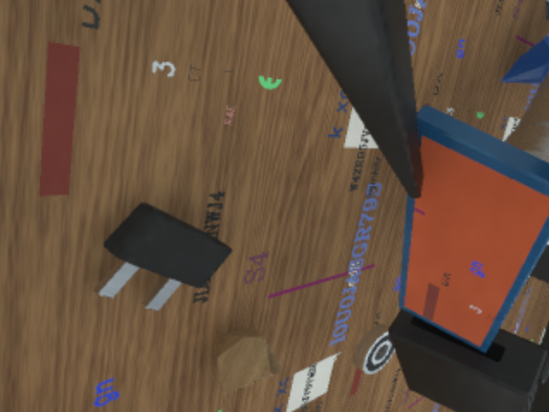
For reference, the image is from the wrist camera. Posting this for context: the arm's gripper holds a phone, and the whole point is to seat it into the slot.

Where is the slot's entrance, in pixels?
(457, 335)

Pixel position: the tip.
(444, 323)

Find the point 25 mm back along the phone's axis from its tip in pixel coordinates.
(450, 303)

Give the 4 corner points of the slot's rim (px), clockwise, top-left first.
(418, 309), (506, 347), (499, 363), (409, 323)

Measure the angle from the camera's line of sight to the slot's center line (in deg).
23.3

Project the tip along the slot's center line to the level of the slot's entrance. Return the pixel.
(445, 329)

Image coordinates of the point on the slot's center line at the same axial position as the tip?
(456, 329)

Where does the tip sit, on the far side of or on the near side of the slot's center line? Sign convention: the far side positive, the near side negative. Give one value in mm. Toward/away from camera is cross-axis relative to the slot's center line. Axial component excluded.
4.1

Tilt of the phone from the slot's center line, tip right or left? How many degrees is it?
9.0° left

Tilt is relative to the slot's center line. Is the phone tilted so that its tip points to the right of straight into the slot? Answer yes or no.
no

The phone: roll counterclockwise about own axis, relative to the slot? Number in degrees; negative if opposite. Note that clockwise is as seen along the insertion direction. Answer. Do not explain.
-0.4

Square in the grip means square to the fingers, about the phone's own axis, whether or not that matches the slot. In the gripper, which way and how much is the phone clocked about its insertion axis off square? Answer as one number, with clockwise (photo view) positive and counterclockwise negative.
24.2°

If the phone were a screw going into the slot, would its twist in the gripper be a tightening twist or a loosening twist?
It would be a tightening twist of 24.2 degrees.

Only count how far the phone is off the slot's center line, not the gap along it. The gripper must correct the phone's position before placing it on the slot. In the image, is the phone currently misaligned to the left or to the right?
To the left

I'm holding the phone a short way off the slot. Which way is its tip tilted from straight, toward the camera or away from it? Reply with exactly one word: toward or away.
away

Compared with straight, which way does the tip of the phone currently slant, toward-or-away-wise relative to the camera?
Away from the camera
